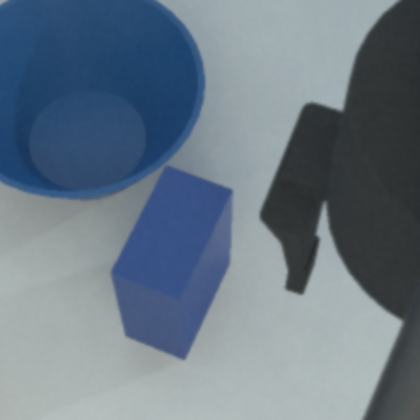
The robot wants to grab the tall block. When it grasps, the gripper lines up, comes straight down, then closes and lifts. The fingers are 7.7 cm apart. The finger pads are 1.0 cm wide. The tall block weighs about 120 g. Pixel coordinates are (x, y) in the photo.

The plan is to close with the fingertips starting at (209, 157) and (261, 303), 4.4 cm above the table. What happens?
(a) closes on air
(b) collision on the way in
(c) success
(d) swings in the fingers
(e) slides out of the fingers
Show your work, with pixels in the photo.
Way in: clear.
The fingers overlap it by 3.0 cm from their tips.
They meet a corner or a slope.
That's too steep for friction to hold.
Answer: e
